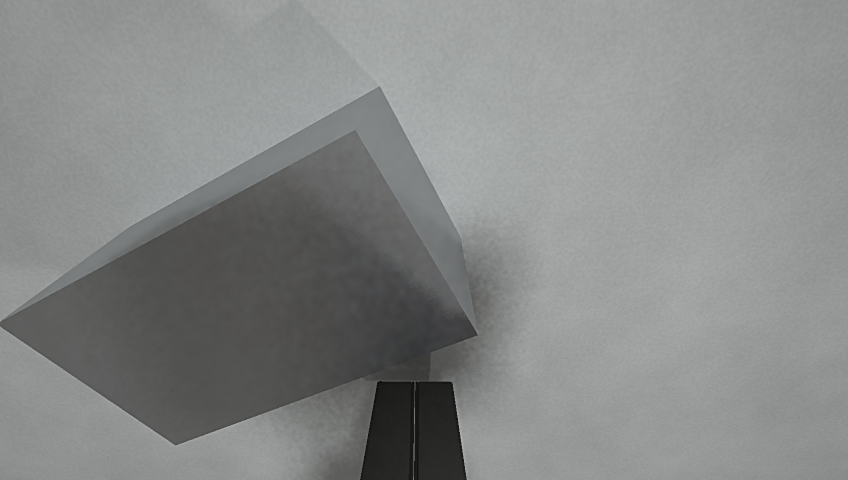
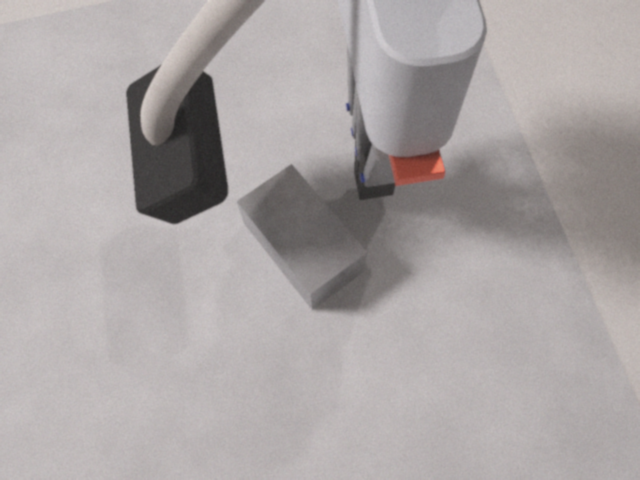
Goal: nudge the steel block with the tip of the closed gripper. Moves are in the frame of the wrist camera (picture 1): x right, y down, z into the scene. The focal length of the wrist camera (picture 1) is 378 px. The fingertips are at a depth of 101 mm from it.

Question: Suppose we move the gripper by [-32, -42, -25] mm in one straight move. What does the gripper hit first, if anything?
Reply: The steel block

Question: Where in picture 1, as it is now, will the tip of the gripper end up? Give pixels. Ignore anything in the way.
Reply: [250, 254]

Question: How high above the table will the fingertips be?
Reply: 13 mm
